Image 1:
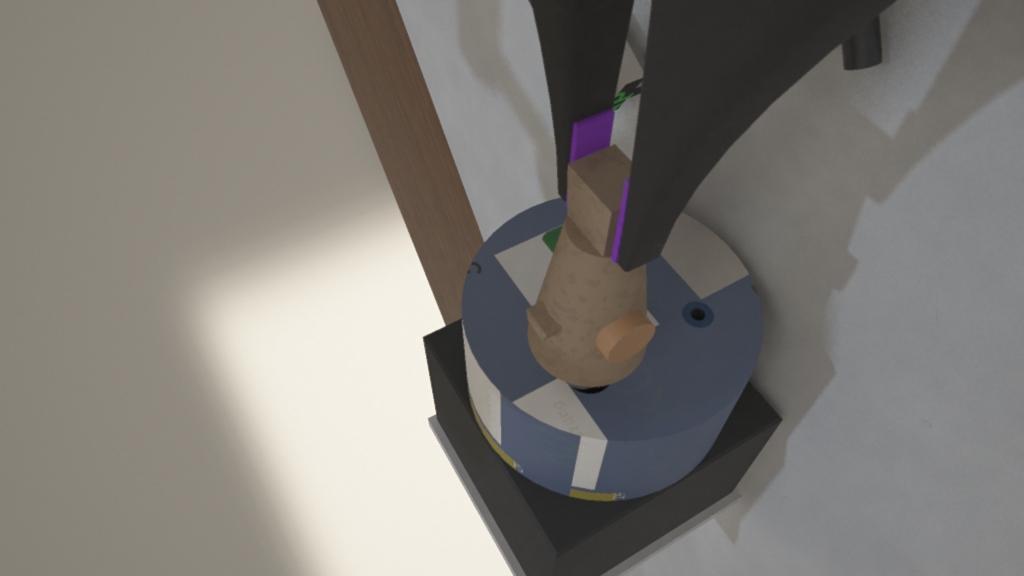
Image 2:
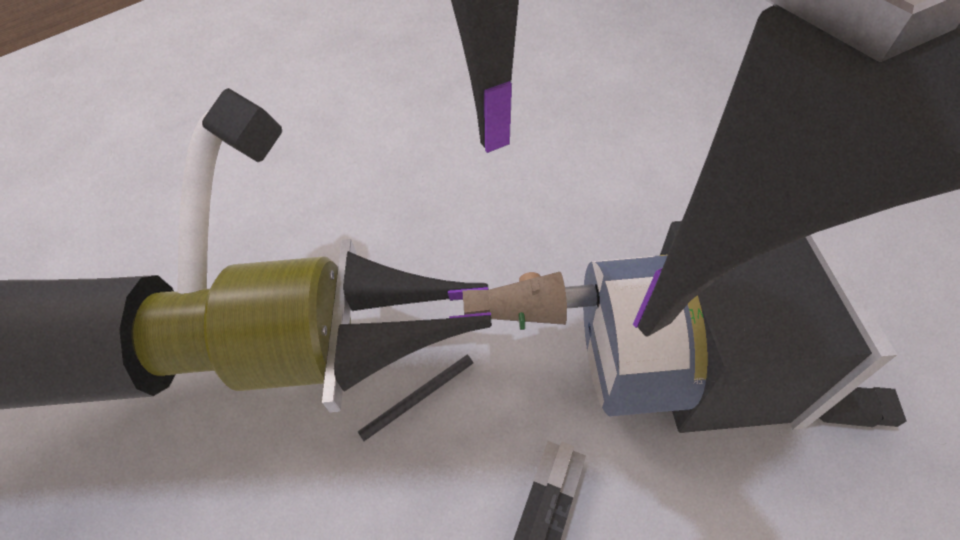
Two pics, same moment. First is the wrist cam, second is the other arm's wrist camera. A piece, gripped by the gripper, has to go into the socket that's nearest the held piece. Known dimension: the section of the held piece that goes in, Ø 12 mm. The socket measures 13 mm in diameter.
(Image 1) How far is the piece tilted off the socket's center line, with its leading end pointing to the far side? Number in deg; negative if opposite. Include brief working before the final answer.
If it were straight, the piece would be seen about 30° from end-on
It's seen about 30° from end-on
Its tail end leans 30 - 30 = 0°
Answer: 0
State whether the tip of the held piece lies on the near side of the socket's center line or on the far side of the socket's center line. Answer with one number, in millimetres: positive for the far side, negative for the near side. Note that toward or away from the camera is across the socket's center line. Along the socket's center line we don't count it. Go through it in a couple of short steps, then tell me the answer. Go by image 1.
Image 1: leading end at [581, 369], socket at [588, 372]
Image 2: leading end at [594, 295], socket at [597, 295]
Let g be the gap along the axis, d the offset away from image 1's camera, and s the offset to the right in image 1
s ≈ -2.0 mm
In image 1 it looks 0.3 mm out along the axis: 0.5 g + 0.86 d + 0.01 s = 0.3
In image 2 it looks 1.4 mm out along the axis: 0.98 g + 0.03 d + 0.2 s = 1.4
Solving: g = 1.9 mm, d = -0.7 mm
Answer: -0.7
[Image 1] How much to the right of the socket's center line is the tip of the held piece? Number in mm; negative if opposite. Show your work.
Leading end at [581, 369], socket at [588, 372]
Gap along the axis ≈ 1.9 mm
Pushed straight in, it lands at [580, 373]
Its miss has a component of 7.8 px left
Scale that way ≈ 3.79 px/mm
Offset = 7.8 / 3.79 = 2.1 mm
Answer: -2.1
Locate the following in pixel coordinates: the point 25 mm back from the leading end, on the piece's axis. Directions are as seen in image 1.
[590, 316]
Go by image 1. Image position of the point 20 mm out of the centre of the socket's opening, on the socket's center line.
[596, 331]
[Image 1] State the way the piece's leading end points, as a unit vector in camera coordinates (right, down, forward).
[0.00, 0.59, 0.81]
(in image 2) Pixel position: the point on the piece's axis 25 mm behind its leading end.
[548, 299]
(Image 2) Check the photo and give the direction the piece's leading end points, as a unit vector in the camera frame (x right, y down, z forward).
[1.00, -0.09, 0.01]
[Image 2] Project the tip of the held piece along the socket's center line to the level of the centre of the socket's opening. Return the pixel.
[597, 294]
